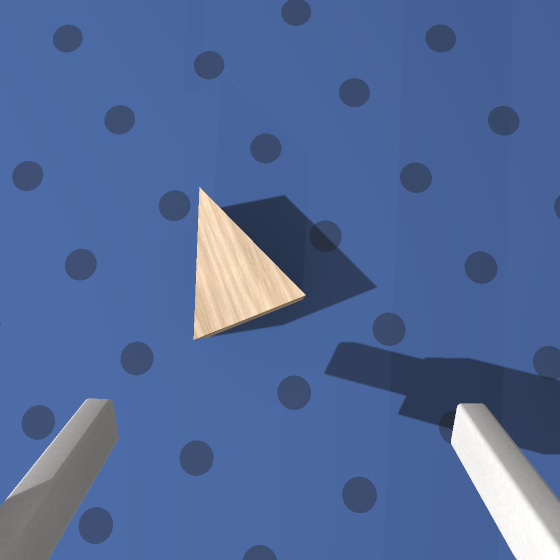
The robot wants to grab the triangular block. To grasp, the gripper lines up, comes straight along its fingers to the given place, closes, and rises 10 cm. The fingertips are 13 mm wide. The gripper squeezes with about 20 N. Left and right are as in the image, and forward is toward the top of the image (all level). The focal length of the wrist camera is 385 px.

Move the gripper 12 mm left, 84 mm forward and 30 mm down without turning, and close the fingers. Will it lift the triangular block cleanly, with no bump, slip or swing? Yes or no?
No

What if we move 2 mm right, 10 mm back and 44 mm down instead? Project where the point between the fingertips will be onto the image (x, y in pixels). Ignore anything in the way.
(289, 419)

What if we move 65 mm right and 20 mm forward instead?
(524, 345)

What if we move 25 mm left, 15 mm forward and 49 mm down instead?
(220, 351)

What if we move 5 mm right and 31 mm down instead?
(298, 399)

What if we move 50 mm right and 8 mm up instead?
(486, 430)

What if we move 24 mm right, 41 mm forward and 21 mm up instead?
(389, 257)

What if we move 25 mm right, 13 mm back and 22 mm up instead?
(406, 513)

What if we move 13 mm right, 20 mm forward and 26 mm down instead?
(323, 342)
